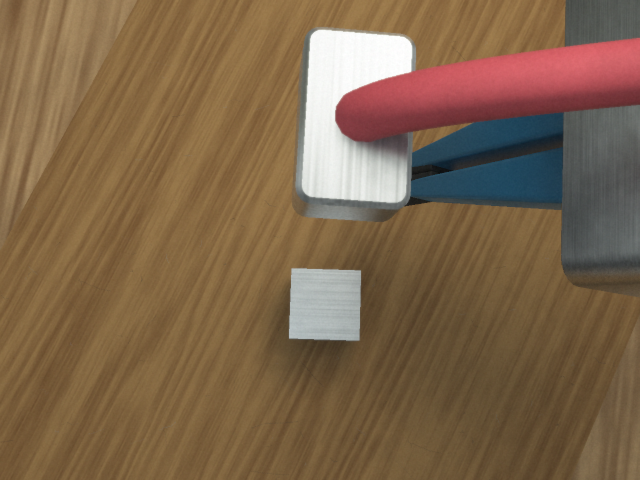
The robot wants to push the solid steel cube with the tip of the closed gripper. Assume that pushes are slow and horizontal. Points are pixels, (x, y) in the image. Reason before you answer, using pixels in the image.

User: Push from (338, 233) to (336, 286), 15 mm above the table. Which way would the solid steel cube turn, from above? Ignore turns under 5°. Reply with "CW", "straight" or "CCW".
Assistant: Center of mass: (324, 306)
Looking along the push, its line passes 5 mm left of the center of mass.
Pushing on the left turns it clockwise.
Answer: CW
